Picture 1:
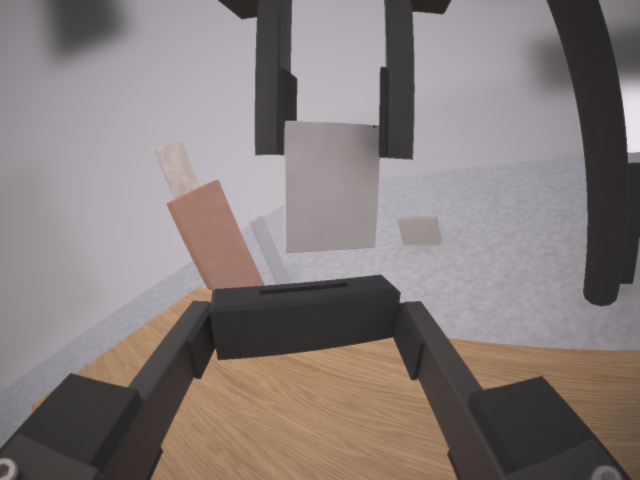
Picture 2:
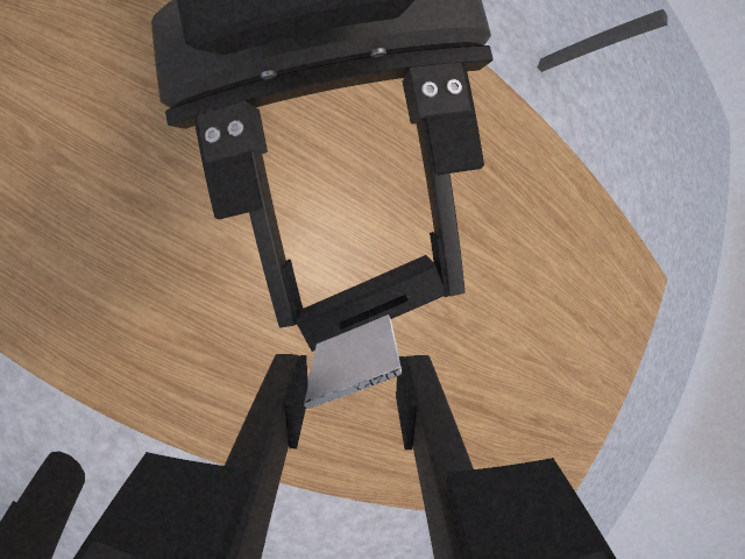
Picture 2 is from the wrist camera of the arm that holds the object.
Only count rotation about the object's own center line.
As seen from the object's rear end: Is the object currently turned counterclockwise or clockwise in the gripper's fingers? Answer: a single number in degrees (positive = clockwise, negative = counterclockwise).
-24.8
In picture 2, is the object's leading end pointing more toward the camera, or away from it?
Away
